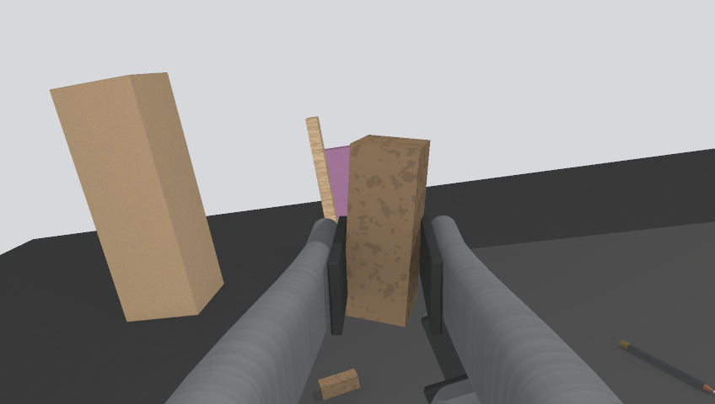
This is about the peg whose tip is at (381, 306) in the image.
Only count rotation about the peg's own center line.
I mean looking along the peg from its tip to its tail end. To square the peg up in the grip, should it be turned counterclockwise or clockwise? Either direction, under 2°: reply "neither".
clockwise
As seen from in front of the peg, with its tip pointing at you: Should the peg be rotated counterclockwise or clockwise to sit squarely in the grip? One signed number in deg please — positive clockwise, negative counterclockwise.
14
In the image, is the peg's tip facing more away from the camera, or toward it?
away
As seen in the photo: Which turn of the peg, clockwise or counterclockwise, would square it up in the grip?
counterclockwise
